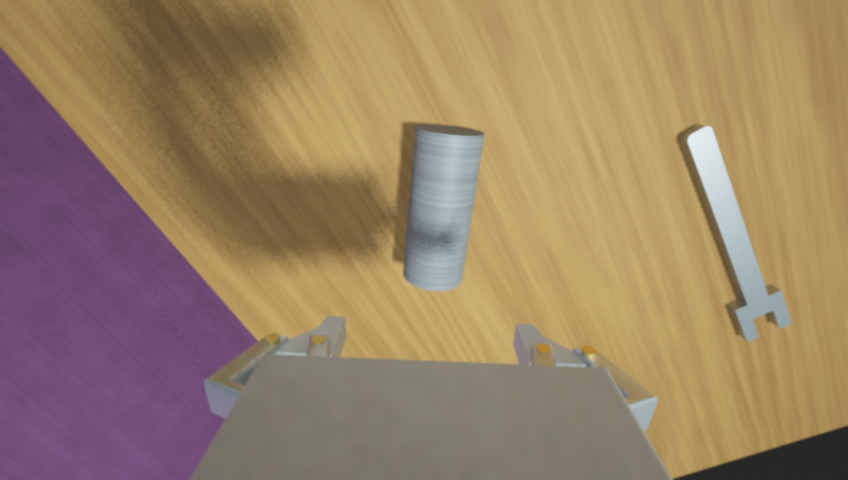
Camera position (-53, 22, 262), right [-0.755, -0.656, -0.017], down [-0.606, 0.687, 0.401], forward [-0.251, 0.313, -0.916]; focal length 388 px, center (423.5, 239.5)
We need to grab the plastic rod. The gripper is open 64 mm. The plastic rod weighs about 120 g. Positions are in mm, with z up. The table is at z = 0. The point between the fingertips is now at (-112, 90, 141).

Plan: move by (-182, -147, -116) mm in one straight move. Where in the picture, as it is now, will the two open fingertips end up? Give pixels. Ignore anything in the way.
(739, 234) and (837, 238)

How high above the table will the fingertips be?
25 mm

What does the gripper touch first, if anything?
Nothing
